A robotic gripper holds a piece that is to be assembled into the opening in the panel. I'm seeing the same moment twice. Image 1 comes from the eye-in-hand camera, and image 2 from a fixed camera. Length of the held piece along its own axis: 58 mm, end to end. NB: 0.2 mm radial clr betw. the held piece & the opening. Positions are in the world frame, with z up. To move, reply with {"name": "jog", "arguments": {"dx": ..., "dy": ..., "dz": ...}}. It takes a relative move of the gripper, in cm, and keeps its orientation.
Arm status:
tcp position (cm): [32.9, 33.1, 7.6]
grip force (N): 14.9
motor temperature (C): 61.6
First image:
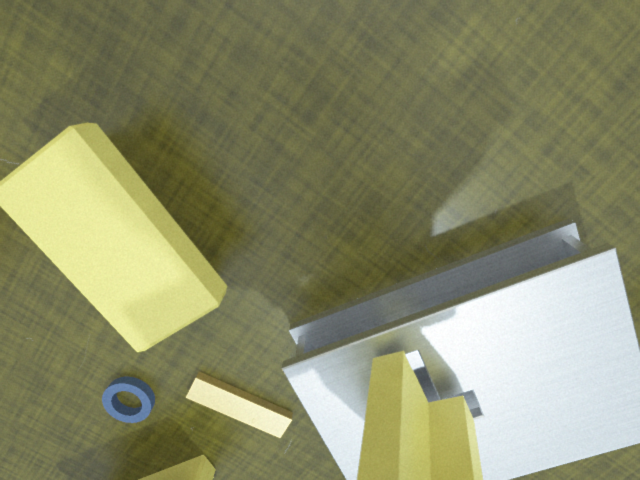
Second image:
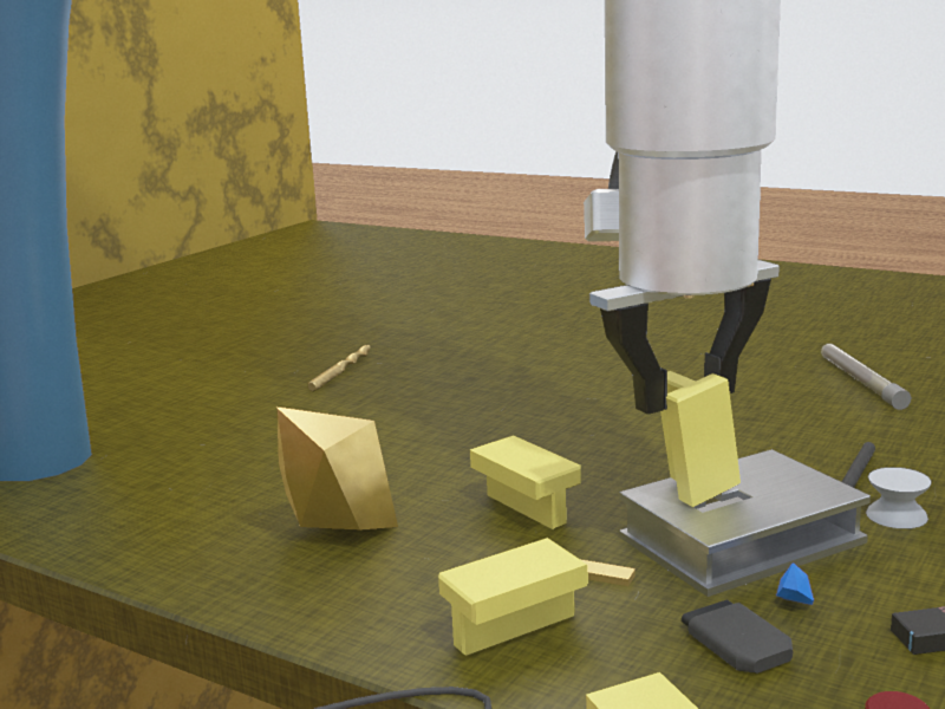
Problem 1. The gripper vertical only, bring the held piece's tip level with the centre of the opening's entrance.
{"name": "jog", "arguments": {"dx": 0.0, "dy": 0.0, "dz": -0.2}}
